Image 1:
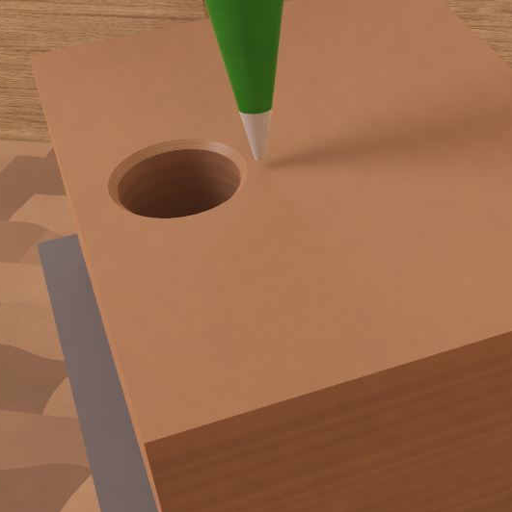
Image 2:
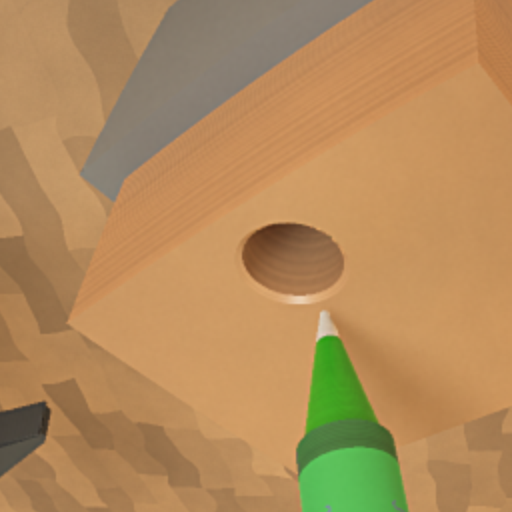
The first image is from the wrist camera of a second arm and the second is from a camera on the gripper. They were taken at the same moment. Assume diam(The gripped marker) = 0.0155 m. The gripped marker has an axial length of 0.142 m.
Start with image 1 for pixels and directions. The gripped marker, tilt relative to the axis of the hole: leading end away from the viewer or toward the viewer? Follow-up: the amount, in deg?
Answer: Toward, 12 degrees
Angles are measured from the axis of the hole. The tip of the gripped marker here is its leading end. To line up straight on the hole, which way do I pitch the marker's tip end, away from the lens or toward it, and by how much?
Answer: Away from the lens, 12°
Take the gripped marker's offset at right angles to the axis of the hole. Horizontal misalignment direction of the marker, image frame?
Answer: right
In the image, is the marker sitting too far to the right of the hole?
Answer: Yes
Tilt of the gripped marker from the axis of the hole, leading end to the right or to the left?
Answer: Left
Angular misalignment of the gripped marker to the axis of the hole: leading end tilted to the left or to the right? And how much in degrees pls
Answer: Left, 2 degrees
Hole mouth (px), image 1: (178, 176)
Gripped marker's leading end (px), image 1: (260, 158)
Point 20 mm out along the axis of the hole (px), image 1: (154, 50)
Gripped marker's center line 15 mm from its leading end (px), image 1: (250, 55)
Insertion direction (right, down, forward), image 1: [0.05, 0.77, 0.64]
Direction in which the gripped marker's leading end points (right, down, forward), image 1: [0.05, 0.88, 0.46]
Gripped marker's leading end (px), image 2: (324, 313)
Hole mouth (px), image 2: (292, 265)
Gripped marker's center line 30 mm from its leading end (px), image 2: (345, 450)
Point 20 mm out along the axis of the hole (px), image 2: (276, 358)
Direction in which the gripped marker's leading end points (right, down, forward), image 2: [-0.19, -0.75, 0.64]
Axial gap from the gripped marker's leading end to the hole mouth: 1 mm
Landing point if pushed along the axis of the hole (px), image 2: (325, 308)
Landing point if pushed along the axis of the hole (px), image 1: (261, 166)
